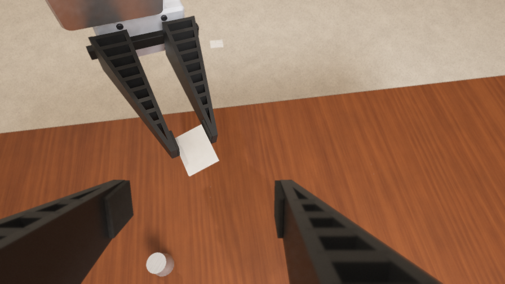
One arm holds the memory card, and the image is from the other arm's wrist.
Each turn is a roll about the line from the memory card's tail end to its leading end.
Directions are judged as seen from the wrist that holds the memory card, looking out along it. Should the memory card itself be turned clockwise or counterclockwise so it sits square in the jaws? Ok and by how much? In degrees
19° counterclockwise
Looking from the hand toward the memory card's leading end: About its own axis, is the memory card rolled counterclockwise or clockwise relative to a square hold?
Clockwise
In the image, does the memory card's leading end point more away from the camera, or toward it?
Toward
